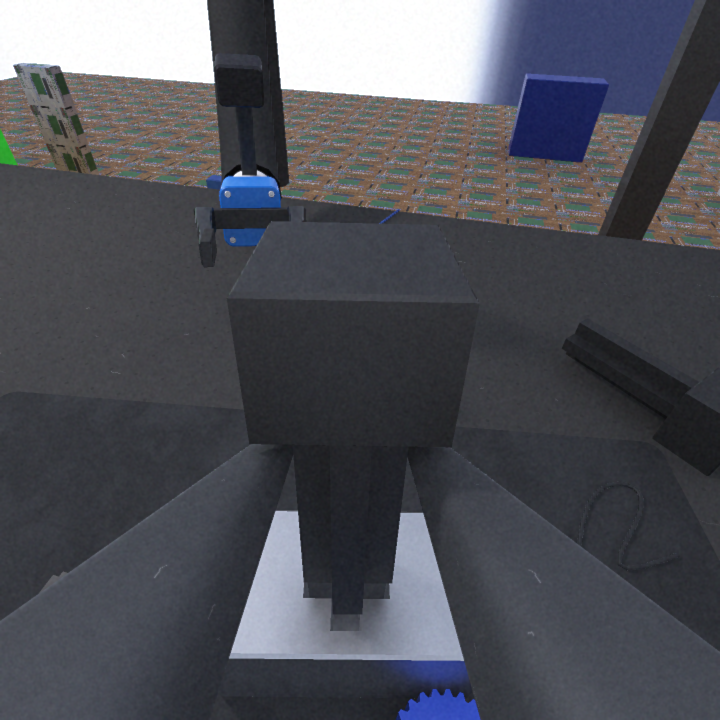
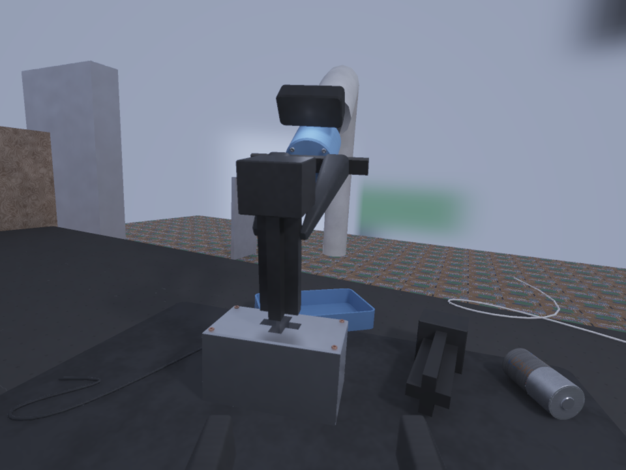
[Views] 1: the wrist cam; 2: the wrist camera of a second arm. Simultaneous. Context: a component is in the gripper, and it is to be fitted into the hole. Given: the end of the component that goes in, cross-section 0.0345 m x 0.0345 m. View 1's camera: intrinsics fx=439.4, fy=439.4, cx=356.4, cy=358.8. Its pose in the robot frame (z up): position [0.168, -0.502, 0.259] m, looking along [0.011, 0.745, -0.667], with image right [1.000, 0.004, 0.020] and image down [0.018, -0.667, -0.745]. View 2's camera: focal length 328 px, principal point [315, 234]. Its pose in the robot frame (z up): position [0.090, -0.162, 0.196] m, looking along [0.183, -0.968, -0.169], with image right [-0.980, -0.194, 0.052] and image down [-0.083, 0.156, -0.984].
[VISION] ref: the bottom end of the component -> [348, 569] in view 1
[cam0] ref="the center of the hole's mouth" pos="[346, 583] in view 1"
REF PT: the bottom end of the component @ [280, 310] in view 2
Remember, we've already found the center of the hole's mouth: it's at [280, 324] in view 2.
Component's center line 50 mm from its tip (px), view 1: [349, 485]
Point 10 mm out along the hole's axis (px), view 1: [346, 573]
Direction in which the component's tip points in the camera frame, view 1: [-0.02, 0.83, 0.55]
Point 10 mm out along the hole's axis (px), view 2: [281, 313]
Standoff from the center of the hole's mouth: 13.1 mm
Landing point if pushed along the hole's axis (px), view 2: [280, 323]
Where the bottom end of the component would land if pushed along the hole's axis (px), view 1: [348, 583]

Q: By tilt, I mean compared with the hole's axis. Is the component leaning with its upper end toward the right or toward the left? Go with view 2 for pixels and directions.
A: Its upper end is leaning toward the left.

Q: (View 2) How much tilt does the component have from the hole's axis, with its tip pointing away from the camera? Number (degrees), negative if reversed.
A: 8

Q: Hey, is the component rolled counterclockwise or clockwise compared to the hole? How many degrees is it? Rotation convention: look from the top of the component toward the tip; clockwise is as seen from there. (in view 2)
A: 0 degrees

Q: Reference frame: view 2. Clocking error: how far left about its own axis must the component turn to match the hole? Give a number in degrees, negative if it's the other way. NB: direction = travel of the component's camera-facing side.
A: 0

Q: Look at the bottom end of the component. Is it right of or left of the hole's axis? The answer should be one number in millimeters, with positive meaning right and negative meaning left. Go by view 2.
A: -0.5
